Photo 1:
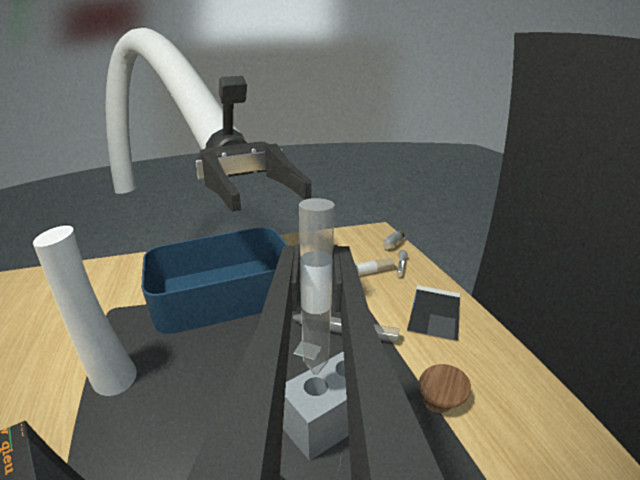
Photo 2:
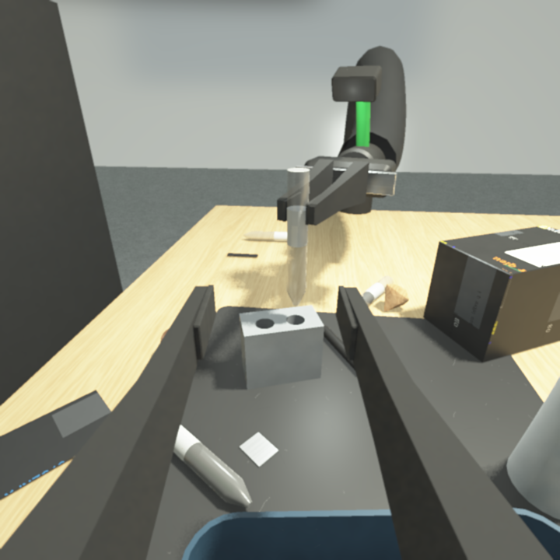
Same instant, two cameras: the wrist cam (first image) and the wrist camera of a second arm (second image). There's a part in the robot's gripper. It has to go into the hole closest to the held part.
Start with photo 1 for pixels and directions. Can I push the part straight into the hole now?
Yes. It's lined up and straight, so push it straight in.
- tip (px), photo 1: (315, 372)
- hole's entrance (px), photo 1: (315, 386)
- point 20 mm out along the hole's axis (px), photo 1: (315, 365)
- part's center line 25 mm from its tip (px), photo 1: (316, 343)
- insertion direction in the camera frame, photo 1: [-0.01, 0.89, 0.45]
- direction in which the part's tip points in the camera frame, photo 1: [-0.01, 0.89, 0.45]
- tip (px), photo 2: (295, 305)
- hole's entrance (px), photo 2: (295, 319)
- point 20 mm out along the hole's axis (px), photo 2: (295, 298)
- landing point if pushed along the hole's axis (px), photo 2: (295, 319)
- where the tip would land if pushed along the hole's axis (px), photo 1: (315, 386)
